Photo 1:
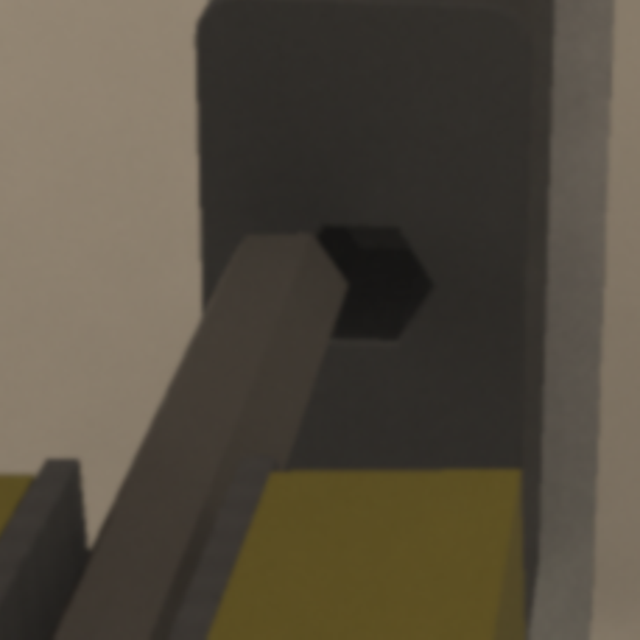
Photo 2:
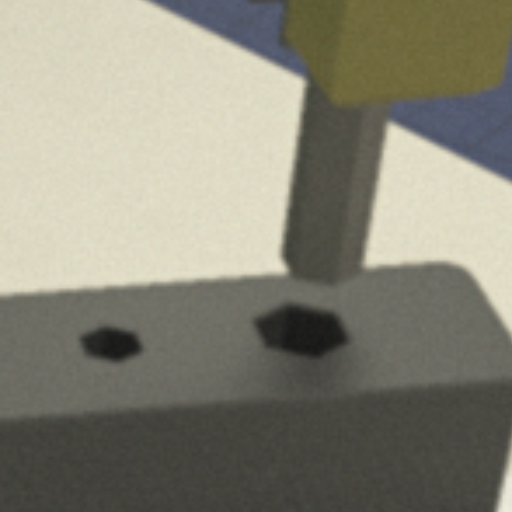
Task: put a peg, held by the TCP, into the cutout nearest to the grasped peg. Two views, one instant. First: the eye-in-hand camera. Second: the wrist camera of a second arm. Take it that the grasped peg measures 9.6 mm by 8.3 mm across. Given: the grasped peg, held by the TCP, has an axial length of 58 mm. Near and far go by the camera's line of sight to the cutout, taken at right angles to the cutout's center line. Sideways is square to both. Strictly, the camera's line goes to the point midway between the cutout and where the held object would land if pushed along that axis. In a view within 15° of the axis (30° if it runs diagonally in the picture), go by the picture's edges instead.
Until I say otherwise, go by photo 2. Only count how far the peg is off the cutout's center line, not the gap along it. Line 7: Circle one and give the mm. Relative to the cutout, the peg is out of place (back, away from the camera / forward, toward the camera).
Back, away from the camera, 5 mm

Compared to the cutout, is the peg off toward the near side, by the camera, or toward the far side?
Toward the far side, 5 mm.

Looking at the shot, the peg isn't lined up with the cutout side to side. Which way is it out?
Right

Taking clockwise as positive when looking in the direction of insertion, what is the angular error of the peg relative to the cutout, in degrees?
-2.6°
